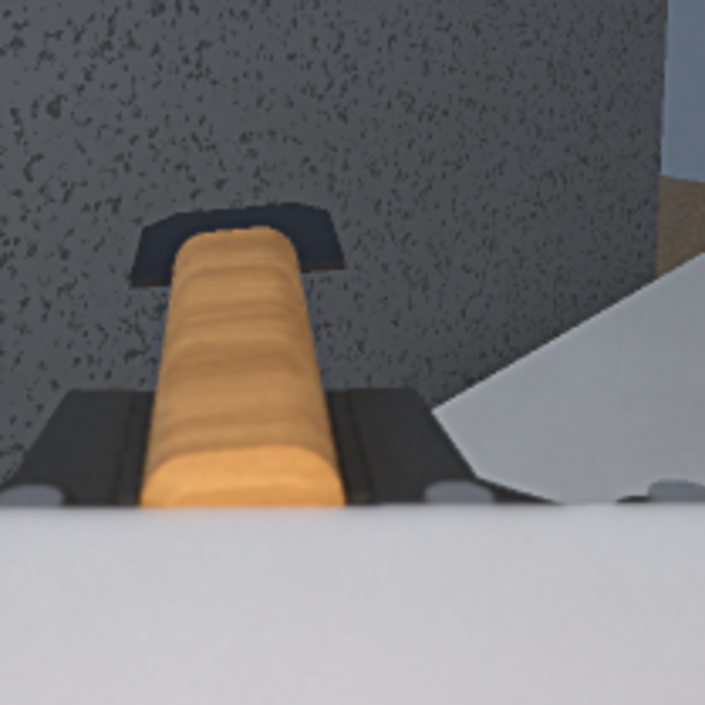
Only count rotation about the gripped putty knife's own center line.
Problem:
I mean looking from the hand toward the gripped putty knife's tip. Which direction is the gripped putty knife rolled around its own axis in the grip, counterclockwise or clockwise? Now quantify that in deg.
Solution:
Counterclockwise, 5 deg

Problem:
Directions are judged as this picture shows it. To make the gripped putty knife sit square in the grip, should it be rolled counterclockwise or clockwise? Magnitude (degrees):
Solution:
Clockwise, 5 deg
